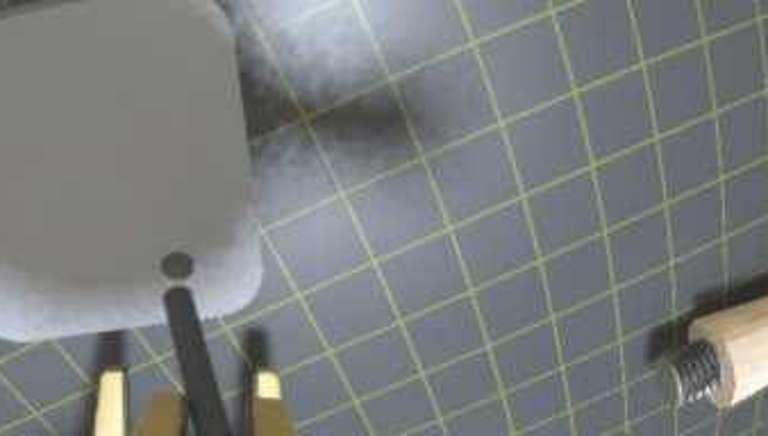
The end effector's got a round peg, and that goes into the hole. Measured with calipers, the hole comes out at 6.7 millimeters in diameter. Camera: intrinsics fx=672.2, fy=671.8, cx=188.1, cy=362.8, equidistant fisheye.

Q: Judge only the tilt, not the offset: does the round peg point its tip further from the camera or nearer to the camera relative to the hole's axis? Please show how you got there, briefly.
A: Tip at (176, 294)
30 mm back along its center line: (209, 418)
If it were straight, that would be at (173, 404)
The difference has a component of 15.7 px further from the camera
At about 4.79 px/mm, that's 15.7 / 4.79 = 3.3 mm
Its back end leans asin(3.3 / 30) = 6° that way, so its tip points nearer to the camera
Final answer: Nearer
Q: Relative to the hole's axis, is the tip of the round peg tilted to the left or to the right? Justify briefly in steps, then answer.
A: Tip at (176, 294)
30 mm back along its center line: (209, 418)
If it were straight, that would be at (173, 404)
The difference has a component of 36.1 px to the right
At about 6.57 px/mm, that's 36.1 / 6.57 = 5.5 mm
Its back end leans asin(5.5 / 30) = 11° that way, so its tip points to the left
Final answer: Left
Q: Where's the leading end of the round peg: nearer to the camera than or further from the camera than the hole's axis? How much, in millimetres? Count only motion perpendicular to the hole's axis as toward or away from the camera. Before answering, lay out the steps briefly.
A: Tip at (176, 294), hole at (177, 266)
Gap along the axis ≈ 10.3 mm
Pushed straight in, it lands at (177, 266)
Its miss has a component of 0.1 px further from the camera
Scale that way ≈ 4.32 px/mm
Offset = 0.1 / 4.32 = 0.0 mm
Final answer: 0.0 mm
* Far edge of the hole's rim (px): (177, 280)
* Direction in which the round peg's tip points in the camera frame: [-0.18, -0.70, 0.69]
